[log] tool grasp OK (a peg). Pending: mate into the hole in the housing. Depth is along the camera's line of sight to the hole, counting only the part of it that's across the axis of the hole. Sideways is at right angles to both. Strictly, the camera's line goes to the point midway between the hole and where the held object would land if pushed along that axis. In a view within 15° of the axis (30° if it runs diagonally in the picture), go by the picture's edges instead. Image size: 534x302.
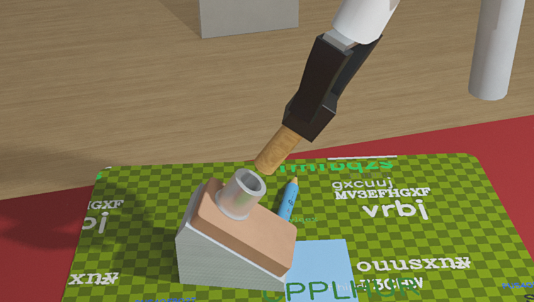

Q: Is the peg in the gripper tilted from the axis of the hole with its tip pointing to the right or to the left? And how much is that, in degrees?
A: 0 degrees
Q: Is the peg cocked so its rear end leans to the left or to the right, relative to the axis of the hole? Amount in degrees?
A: 0 degrees
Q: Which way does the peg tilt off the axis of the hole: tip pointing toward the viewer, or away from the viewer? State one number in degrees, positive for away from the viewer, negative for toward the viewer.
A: 0
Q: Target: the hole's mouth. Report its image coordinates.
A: (251, 181)
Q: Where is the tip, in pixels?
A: (262, 167)
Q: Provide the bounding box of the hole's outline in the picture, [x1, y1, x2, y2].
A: [240, 172, 261, 191]
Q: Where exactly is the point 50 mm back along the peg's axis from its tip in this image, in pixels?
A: (293, 130)
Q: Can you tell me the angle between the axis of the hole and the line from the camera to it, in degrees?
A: 56 degrees
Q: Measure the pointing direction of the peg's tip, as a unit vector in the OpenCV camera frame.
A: [-0.55, 0.66, 0.51]
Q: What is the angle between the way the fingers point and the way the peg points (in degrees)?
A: 10 degrees
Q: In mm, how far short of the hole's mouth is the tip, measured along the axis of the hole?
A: 21 mm
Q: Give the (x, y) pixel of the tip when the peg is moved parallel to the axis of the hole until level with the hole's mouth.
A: (250, 182)
